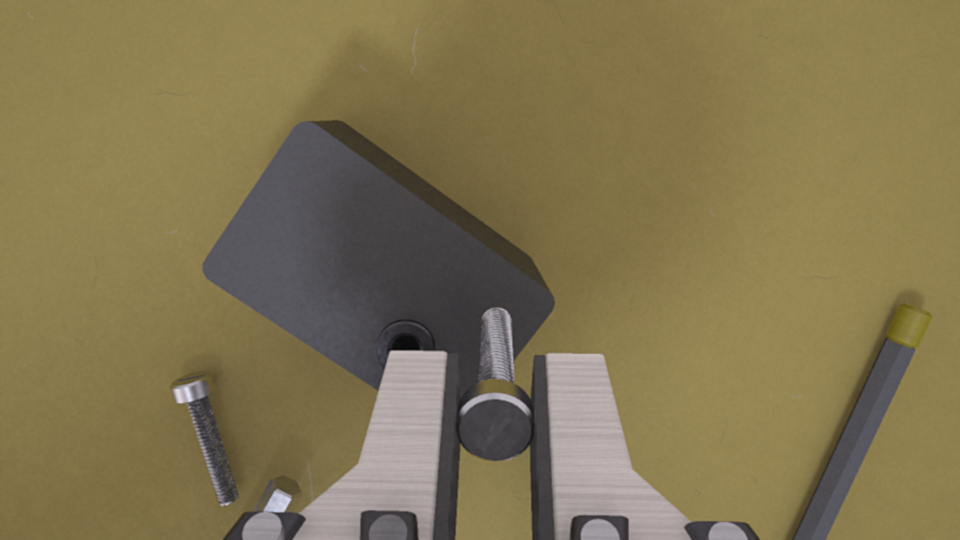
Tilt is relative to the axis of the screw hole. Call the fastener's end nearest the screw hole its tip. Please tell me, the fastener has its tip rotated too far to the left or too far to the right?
Too far to the right.
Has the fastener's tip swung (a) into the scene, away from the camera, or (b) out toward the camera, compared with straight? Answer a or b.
b
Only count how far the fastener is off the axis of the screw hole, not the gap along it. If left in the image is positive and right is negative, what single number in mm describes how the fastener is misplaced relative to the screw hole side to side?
-19.0 mm
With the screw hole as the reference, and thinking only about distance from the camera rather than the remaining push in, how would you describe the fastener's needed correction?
Further from the camera
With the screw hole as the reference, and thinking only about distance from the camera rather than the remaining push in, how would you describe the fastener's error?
Closer to the camera than the target
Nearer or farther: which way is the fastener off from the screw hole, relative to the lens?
Nearer
